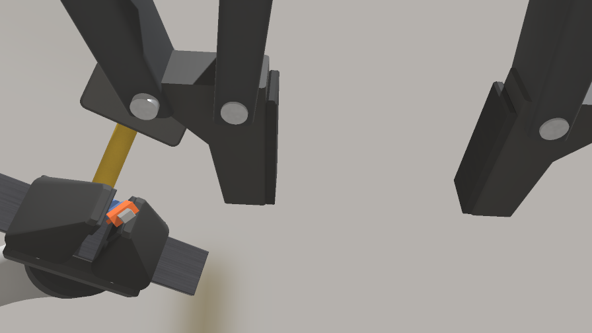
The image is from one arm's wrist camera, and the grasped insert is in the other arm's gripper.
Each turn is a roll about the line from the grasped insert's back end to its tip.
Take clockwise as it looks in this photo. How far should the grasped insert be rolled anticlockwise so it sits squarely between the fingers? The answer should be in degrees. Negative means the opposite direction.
30.3
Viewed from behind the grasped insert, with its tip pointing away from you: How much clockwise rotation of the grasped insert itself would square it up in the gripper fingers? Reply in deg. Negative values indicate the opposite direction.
30.3
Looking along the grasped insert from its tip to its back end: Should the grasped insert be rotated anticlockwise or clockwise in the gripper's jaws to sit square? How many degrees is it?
Anticlockwise, 30.3°
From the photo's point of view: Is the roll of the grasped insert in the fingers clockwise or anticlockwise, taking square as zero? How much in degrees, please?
Clockwise, 30.3°
